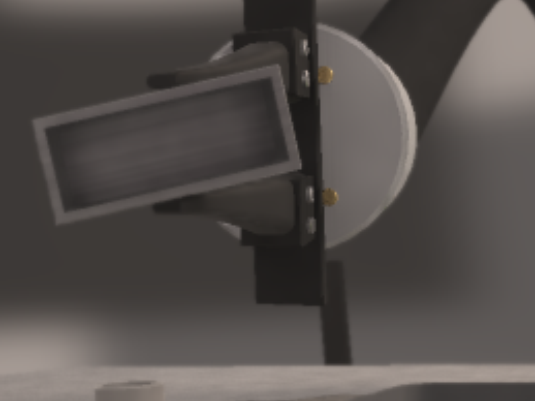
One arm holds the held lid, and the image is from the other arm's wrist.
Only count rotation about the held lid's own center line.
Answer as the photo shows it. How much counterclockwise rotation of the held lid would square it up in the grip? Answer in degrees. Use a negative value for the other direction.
-10
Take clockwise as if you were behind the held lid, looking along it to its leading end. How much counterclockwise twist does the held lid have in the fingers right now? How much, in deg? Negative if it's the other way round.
-10
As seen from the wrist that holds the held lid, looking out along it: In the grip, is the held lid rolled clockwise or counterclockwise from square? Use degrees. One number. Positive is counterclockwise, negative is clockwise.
-10
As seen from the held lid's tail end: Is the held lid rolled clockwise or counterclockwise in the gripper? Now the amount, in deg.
10° clockwise
